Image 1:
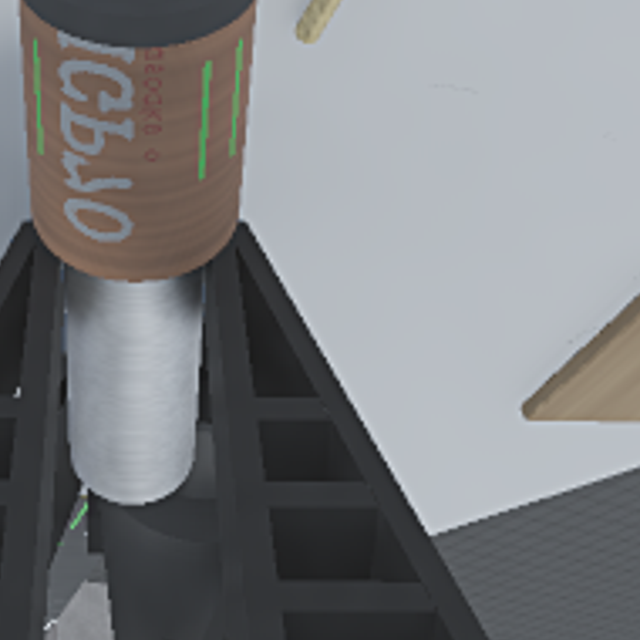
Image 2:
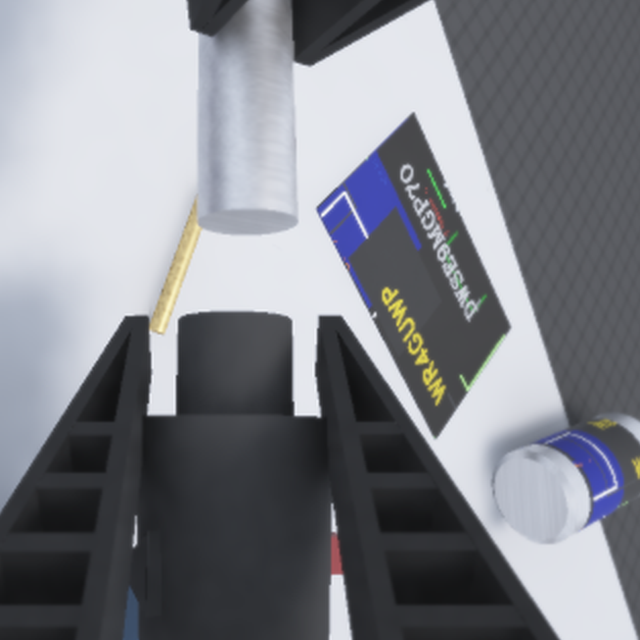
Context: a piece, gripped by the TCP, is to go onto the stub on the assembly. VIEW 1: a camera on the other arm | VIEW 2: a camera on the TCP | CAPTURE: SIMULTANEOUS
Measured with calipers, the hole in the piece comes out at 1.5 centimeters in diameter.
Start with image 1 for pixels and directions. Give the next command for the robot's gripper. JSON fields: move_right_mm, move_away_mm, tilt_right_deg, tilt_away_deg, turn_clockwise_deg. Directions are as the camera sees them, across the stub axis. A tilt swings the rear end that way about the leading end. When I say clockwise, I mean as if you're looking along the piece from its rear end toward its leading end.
{"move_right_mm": -8.5, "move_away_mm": -18.2, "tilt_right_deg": 0, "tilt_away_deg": -1, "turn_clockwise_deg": 0}
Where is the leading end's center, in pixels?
(207, 371)
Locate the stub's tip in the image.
(132, 447)
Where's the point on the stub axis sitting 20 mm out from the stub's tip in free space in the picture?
(131, 542)
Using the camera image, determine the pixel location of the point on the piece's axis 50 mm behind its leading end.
(192, 569)
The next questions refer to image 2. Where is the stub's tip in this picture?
(247, 222)
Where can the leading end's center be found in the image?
(235, 318)
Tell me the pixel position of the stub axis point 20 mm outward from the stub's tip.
(249, 371)
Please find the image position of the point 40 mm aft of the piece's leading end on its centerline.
(233, 599)
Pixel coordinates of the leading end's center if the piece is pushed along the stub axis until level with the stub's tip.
(234, 256)
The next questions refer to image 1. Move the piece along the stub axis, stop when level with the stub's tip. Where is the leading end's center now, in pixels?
(210, 321)
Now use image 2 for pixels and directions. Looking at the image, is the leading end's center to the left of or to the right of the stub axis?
left
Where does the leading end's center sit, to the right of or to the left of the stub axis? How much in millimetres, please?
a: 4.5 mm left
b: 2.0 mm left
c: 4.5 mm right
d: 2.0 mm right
b
